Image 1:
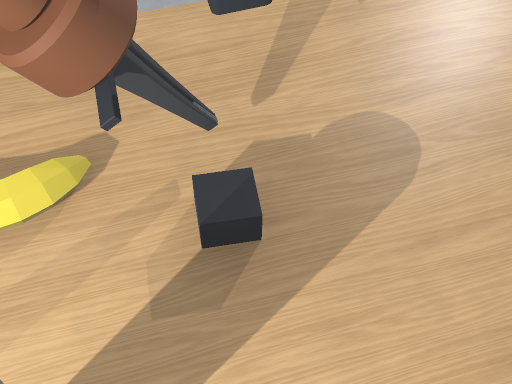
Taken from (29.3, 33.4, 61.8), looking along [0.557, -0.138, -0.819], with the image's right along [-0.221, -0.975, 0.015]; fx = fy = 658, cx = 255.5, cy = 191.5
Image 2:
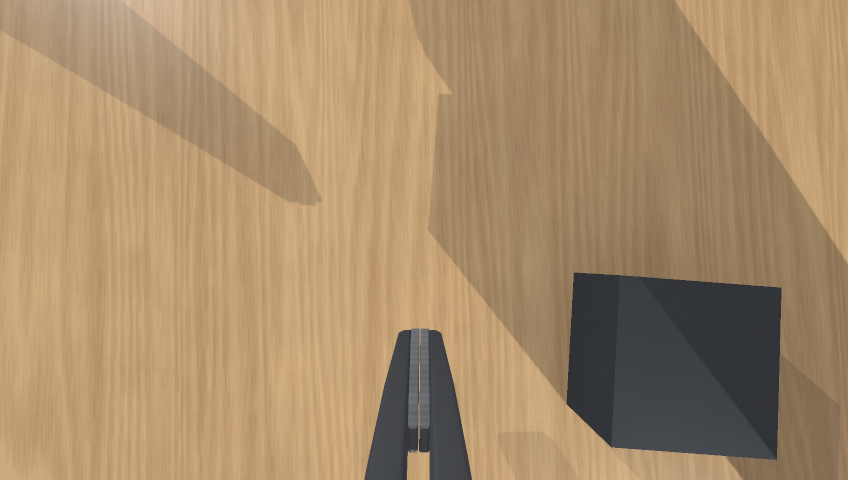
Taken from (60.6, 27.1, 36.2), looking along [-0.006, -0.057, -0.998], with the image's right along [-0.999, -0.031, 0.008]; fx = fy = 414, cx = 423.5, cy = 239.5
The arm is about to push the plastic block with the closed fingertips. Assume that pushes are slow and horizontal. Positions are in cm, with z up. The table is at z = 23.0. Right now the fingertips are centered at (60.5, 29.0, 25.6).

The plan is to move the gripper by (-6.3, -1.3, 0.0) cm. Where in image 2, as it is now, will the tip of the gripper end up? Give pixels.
(667, 297)

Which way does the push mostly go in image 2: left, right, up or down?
right

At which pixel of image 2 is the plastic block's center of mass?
(660, 352)

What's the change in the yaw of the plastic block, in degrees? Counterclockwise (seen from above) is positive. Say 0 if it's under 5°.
-23

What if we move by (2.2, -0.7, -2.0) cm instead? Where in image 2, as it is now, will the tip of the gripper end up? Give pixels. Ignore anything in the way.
(349, 302)

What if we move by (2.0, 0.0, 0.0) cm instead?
(340, 338)

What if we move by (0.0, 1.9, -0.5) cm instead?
(417, 409)
